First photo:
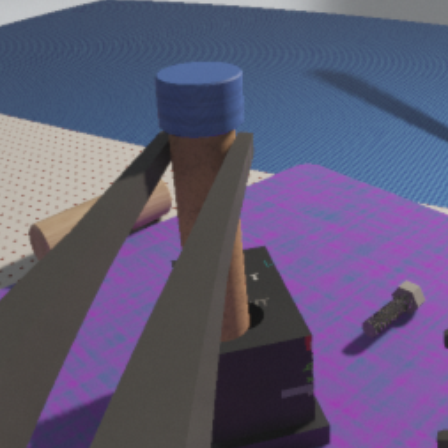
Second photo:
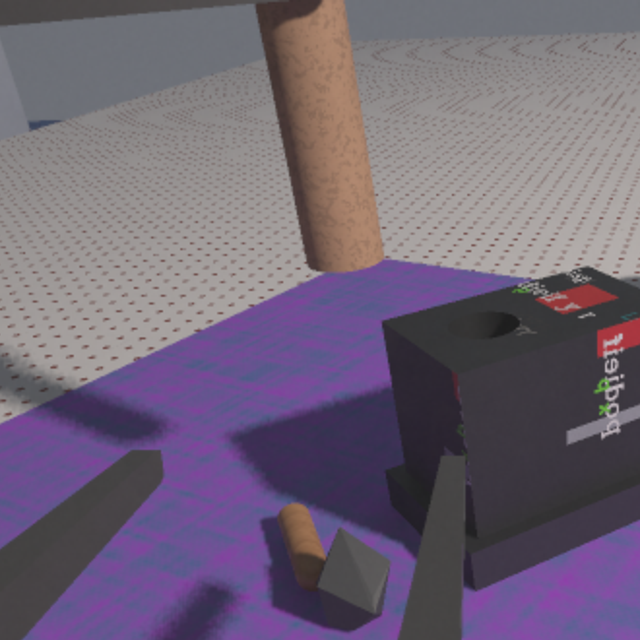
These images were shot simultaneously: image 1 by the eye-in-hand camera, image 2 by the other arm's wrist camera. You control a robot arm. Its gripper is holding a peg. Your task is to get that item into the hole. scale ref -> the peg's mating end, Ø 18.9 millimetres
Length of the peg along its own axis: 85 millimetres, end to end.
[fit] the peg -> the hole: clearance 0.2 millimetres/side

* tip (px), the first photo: (220, 323)
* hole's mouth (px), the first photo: (239, 315)
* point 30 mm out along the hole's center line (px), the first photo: (233, 251)
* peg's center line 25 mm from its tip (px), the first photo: (213, 260)
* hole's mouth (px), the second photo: (484, 324)
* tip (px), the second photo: (346, 260)
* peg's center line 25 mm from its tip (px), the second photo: (327, 156)
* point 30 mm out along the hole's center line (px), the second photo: (472, 212)
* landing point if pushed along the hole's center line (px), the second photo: (360, 340)
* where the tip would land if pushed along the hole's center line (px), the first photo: (227, 371)
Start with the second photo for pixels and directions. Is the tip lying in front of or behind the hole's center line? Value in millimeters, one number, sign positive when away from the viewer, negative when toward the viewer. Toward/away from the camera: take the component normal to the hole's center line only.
-1
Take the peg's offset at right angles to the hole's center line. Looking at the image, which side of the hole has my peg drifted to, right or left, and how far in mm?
Left, 32 mm
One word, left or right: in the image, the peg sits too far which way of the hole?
left
